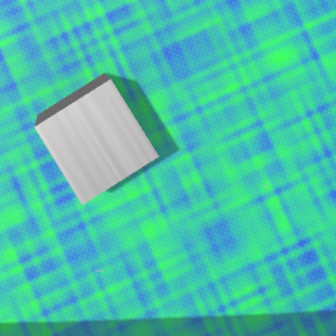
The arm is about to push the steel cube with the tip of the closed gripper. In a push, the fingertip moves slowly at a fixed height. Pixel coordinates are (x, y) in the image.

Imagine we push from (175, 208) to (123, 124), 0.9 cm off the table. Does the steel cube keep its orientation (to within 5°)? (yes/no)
no
